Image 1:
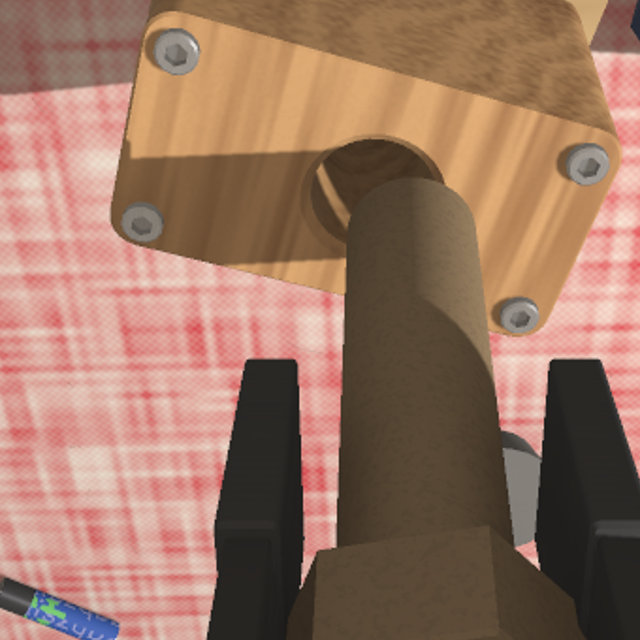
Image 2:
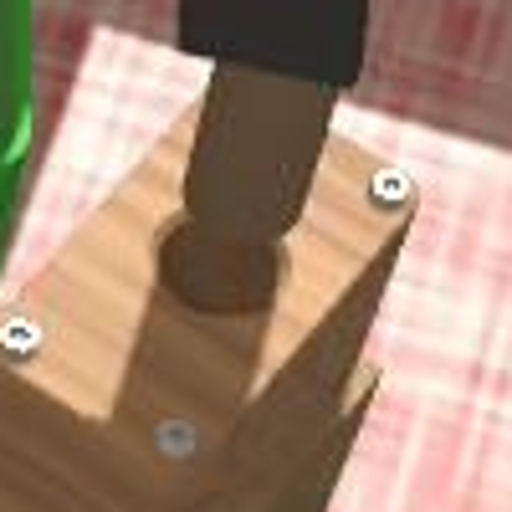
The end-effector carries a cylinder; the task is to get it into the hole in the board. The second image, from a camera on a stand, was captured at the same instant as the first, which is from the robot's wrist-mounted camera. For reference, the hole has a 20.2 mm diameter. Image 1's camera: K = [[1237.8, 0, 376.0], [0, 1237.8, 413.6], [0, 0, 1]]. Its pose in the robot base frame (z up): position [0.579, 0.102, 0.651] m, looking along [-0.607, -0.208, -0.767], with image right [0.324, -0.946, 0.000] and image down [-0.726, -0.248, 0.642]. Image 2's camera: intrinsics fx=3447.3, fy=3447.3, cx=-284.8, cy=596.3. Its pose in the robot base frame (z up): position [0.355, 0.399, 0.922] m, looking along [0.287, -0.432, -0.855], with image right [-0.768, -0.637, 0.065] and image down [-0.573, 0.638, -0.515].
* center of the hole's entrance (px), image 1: (373,201)
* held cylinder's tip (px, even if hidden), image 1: (411,231)
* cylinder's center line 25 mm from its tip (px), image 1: (415,324)
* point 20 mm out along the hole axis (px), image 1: (373,270)
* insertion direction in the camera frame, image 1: [0.00, -0.64, 0.77]
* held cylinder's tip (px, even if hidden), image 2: (241,199)
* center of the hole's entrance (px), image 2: (220,259)
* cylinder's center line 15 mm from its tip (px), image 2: (258,140)
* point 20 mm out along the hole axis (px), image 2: (244,183)
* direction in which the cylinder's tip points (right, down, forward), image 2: [-0.05, 0.52, 0.85]
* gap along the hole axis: 9.0 mm
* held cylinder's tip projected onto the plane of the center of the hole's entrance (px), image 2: (231,233)
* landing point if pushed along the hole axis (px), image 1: (410,201)
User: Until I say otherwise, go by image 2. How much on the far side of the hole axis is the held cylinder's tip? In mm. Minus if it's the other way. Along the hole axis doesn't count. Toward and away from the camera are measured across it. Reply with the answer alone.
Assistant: 5.8
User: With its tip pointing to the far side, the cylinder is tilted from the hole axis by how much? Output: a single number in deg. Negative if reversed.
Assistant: 0
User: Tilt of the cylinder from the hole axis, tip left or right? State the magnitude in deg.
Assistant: 1° right
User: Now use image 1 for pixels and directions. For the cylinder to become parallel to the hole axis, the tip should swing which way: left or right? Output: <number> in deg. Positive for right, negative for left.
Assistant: 0
